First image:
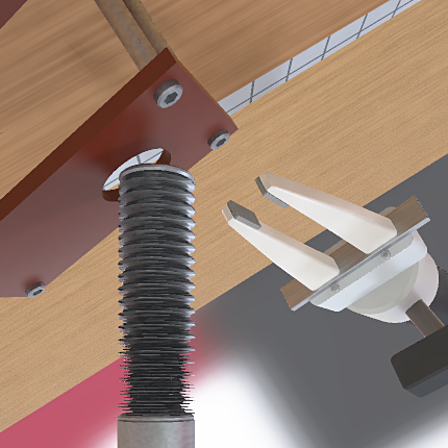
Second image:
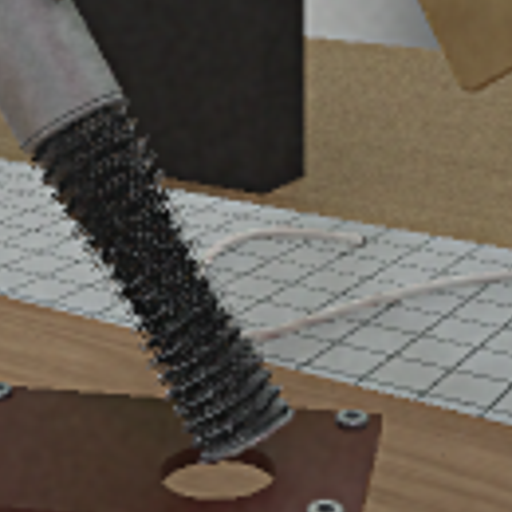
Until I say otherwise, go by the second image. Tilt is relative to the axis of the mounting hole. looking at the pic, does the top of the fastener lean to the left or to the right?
left

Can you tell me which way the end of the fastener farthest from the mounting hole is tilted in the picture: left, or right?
Left

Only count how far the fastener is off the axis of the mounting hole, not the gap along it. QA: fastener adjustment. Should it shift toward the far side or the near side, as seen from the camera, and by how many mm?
Near side, 2.1 mm

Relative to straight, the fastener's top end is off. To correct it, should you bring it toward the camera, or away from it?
toward

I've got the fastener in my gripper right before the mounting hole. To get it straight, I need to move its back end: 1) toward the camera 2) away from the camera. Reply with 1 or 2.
1

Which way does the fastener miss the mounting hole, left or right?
right
